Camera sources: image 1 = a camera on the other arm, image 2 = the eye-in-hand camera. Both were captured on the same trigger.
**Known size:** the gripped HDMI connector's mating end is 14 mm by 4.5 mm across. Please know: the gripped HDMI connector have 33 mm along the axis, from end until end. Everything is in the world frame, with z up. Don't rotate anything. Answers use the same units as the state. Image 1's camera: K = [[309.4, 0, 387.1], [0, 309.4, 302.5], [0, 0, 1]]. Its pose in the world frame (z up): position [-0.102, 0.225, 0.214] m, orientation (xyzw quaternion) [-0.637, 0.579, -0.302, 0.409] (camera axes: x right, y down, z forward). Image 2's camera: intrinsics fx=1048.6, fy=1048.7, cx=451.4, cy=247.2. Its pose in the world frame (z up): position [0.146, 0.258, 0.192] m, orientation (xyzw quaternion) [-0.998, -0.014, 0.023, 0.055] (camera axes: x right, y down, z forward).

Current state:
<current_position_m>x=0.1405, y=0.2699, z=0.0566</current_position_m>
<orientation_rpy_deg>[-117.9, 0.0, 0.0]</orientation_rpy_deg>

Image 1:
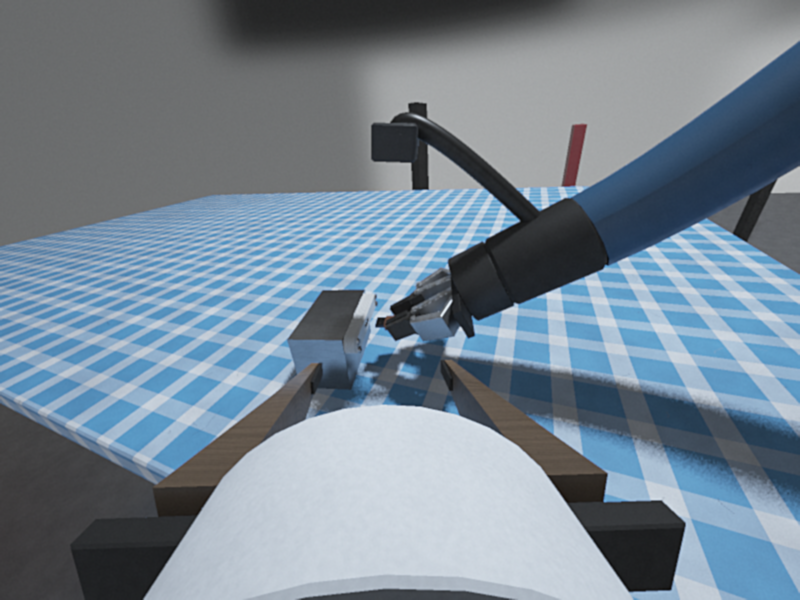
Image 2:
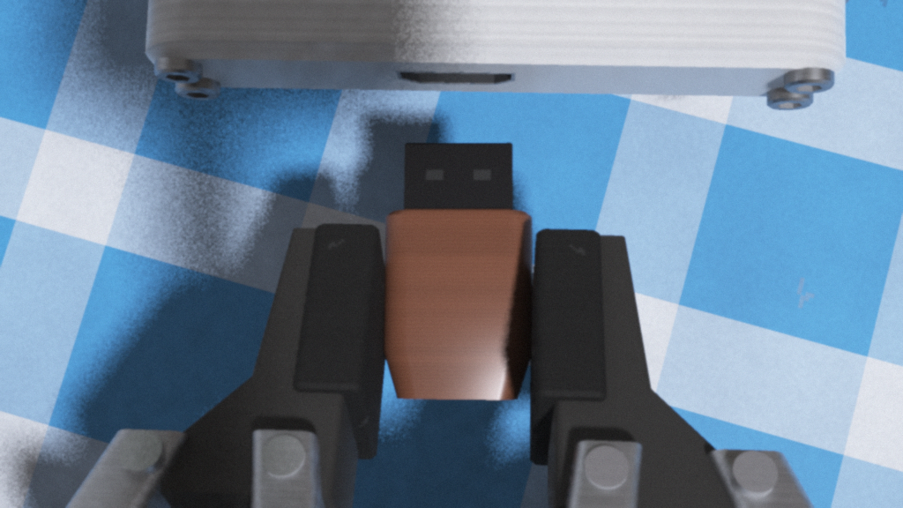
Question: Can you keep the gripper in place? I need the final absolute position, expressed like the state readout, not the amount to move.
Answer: x=0.1405, y=0.2699, z=0.0566
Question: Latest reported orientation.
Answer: [-117.9, 0.0, 0.0]
